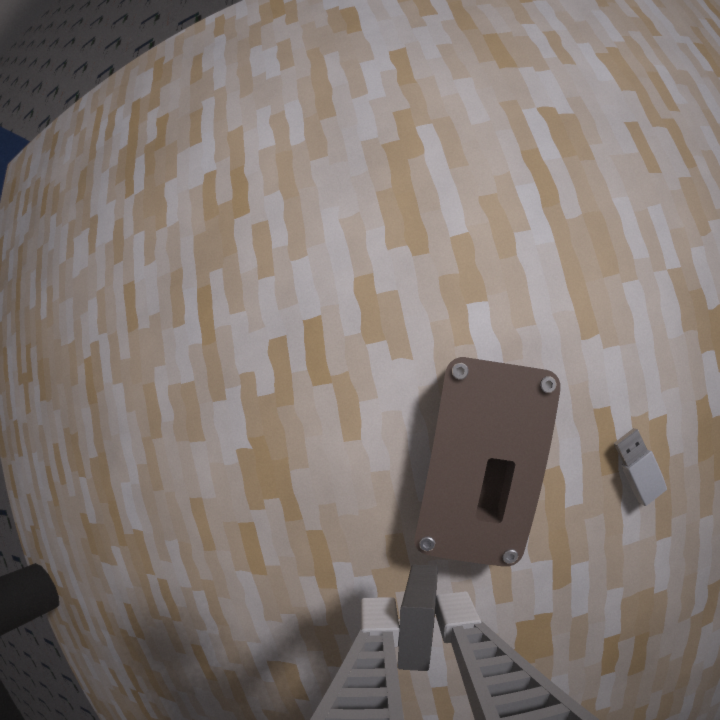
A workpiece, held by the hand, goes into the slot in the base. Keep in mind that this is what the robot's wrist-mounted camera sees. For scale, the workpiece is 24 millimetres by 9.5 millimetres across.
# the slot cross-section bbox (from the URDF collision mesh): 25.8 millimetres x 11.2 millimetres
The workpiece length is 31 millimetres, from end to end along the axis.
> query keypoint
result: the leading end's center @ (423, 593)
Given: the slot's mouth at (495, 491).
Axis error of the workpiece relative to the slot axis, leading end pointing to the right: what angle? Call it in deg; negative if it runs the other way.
-1
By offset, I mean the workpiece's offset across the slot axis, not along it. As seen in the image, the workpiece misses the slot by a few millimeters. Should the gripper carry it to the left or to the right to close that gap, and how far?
To the right, 28.3 mm
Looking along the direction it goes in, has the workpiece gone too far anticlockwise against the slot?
Yes
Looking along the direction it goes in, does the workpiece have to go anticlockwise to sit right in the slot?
No
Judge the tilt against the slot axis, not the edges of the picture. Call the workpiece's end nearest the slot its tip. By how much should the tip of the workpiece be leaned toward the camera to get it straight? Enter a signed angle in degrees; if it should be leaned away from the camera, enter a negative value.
3°
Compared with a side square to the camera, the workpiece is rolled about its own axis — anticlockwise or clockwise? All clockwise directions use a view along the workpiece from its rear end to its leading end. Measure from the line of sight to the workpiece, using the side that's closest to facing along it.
anticlockwise
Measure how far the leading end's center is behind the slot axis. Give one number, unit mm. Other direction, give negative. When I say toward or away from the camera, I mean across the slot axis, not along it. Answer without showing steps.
+30.4
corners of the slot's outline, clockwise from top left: (488, 457), (516, 461), (501, 523), (474, 519)
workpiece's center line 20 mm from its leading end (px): (418, 622)
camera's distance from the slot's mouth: 15.7 cm
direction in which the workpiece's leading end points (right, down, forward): [0.22, 0.09, 0.97]
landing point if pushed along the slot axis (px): (427, 566)
